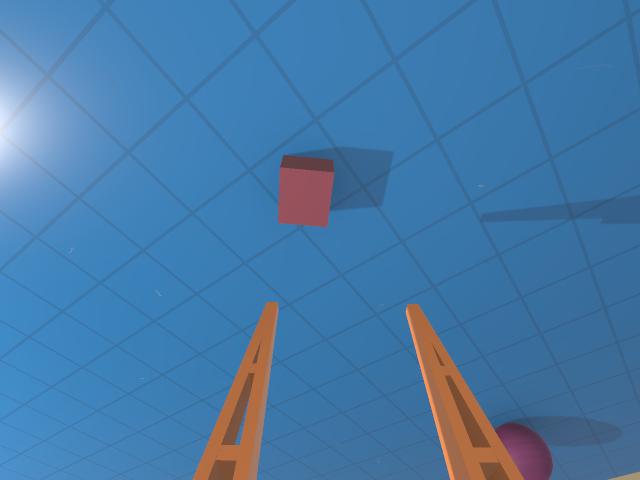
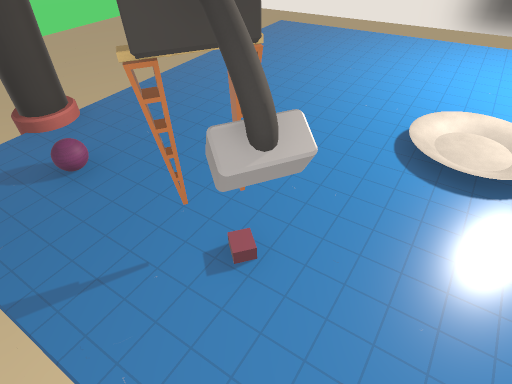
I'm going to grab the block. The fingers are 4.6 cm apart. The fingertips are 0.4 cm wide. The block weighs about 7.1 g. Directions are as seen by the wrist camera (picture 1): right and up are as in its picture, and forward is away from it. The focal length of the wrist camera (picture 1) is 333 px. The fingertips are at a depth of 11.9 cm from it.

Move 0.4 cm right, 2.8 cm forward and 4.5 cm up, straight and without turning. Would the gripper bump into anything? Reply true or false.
true
